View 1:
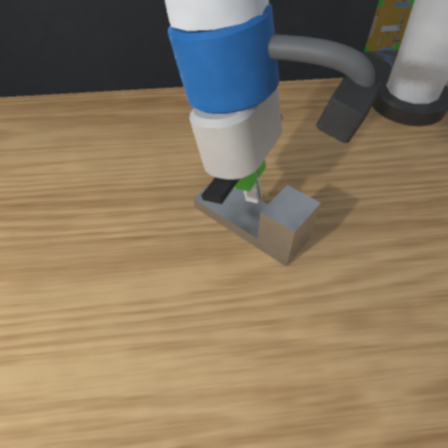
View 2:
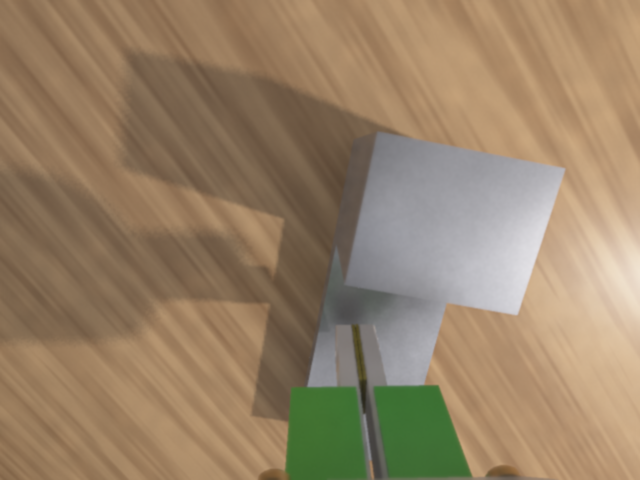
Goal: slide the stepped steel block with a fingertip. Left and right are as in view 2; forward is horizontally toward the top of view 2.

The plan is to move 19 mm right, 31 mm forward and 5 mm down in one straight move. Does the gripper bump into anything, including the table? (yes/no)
yes

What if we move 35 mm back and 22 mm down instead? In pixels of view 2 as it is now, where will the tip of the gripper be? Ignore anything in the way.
(346, 399)

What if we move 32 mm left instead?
(241, 340)

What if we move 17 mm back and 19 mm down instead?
(348, 357)

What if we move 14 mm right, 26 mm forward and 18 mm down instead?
(394, 237)

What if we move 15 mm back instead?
(353, 386)

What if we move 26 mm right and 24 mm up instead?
(478, 390)
